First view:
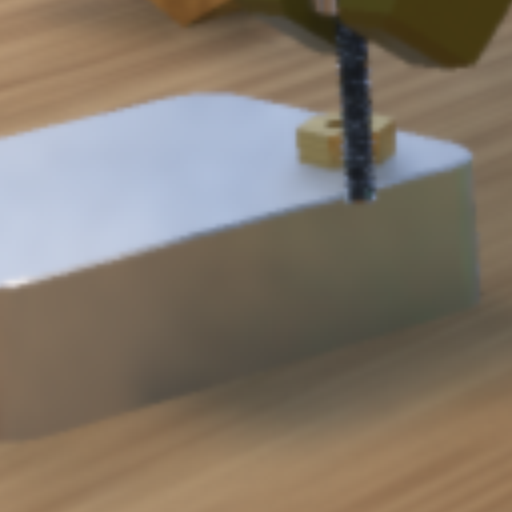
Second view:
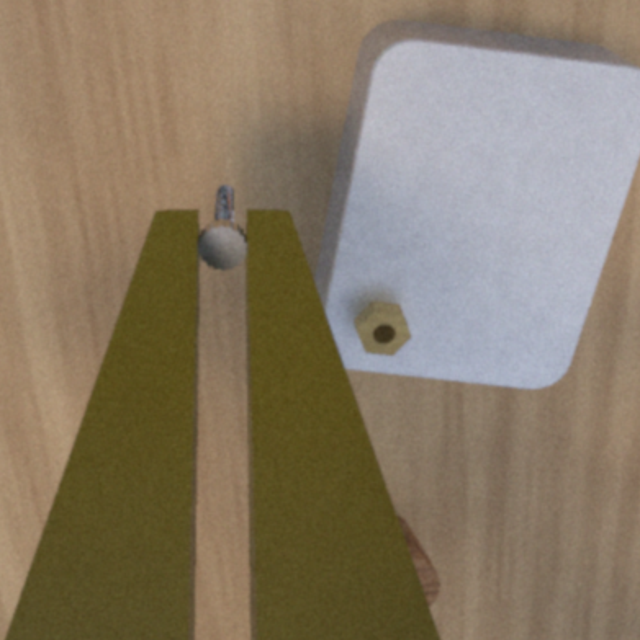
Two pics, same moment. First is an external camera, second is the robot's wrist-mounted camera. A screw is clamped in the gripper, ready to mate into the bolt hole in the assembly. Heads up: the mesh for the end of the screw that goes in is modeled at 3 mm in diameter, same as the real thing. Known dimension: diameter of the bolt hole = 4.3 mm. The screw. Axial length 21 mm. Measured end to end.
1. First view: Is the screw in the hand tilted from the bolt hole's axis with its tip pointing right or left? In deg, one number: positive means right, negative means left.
-0.8
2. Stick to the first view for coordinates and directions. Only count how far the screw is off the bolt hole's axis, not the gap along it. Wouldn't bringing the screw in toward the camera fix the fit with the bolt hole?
No
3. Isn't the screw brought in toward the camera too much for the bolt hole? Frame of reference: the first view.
Yes
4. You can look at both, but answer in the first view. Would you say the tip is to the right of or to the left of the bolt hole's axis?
right
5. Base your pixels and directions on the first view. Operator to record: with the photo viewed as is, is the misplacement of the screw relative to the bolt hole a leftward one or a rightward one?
Rightward
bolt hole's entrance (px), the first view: (345, 123)
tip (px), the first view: (361, 200)
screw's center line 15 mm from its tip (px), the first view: (351, 40)
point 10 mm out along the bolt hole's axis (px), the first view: (338, 29)
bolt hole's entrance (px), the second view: (384, 334)
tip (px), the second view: (225, 192)
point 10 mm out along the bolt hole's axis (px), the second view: (393, 365)
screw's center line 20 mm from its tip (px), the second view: (222, 246)
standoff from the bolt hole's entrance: 3 mm
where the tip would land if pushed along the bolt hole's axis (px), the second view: (225, 185)
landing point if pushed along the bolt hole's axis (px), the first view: (363, 230)
